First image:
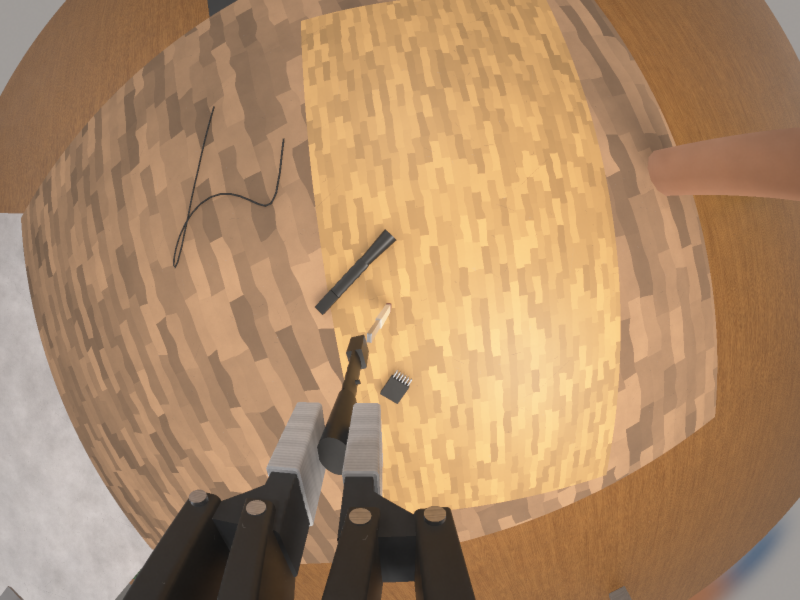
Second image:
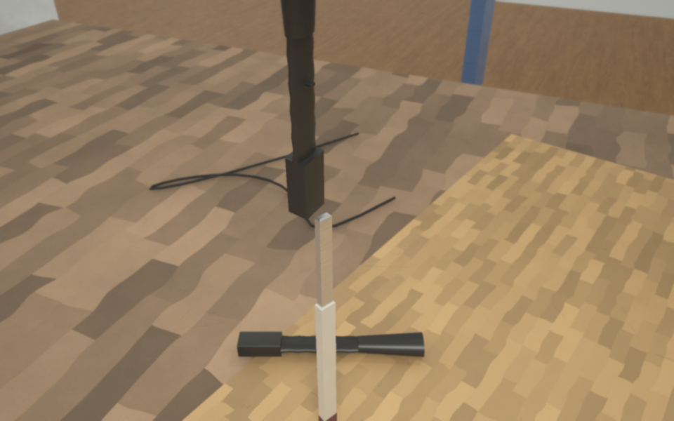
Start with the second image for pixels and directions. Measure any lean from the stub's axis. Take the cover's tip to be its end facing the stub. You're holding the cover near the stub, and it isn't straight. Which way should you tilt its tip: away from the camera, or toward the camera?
toward
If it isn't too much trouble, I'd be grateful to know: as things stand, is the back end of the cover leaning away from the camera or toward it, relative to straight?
Toward
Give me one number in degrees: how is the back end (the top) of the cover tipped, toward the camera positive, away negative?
+7°
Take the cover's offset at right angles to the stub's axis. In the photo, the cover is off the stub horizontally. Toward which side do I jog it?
The right side
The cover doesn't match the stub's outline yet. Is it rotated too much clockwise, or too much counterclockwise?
It's rotated too much counterclockwise.
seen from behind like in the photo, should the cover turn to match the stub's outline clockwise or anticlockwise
clockwise
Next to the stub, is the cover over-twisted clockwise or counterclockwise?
counterclockwise
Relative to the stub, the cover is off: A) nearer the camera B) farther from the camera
B
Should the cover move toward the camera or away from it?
toward
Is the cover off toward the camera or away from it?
away
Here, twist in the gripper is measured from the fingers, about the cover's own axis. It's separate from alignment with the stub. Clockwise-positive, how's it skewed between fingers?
-12°
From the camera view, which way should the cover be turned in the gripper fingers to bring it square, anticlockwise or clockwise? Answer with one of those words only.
clockwise
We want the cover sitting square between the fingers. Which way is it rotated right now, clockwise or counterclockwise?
Right now it's rotated counterclockwise, by 12°.
